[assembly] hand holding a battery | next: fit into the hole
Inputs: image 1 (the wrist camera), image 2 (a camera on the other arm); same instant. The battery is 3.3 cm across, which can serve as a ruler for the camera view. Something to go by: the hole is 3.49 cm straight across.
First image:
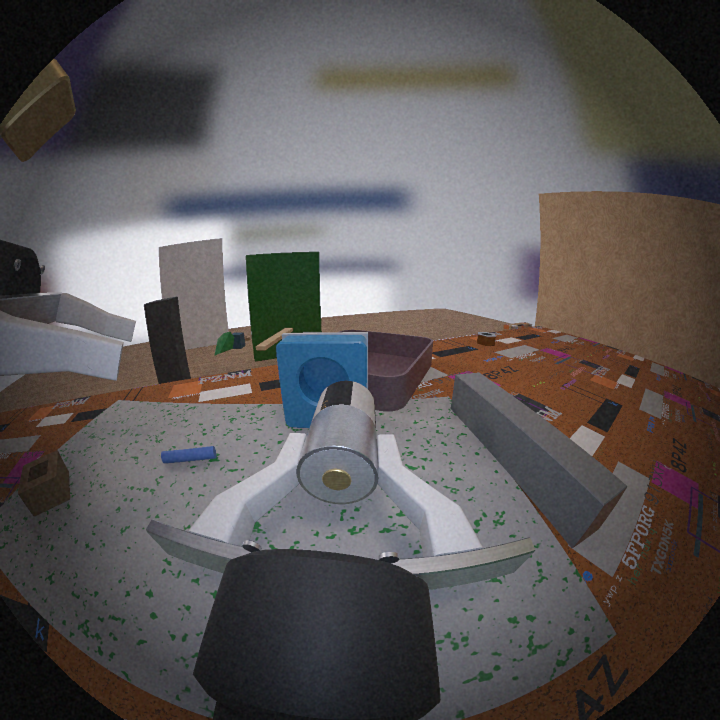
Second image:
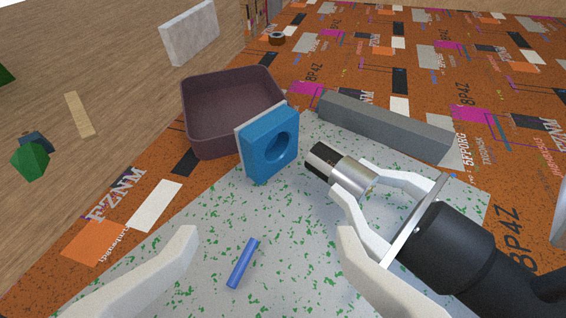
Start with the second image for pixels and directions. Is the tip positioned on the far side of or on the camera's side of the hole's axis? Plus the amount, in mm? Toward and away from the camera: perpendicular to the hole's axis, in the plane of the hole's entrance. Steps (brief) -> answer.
The second image: tip at (315, 154), hole at (278, 147)
The first image: tip at (346, 406), hole at (322, 383)
Let g be the gap along the axis, d the offset away from the second image's camera, and s the offset downward in the second image
s ≈ -15.7 mm
In the second image it looks 33.3 mm out along the axis: 0.86 g + 0.52 d + 0.02 s = 33.3
In the first image it looks 18.3 mm across the axis (right is positive): 0.85 d - 0.53 s = 18.3
Solving: g = 32.0 mm, d = 11.7 mm
Answer: 11.7 mm to the far side

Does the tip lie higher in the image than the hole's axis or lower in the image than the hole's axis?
higher

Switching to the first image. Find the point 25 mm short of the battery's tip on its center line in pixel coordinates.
(343, 429)

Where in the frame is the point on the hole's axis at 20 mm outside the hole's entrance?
(317, 395)

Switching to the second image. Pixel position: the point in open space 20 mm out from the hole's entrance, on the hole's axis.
(292, 157)

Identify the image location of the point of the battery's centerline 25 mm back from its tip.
(335, 167)

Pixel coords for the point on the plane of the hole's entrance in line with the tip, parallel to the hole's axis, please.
(291, 138)

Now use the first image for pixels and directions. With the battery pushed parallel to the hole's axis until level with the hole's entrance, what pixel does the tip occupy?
(349, 384)

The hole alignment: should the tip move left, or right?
left
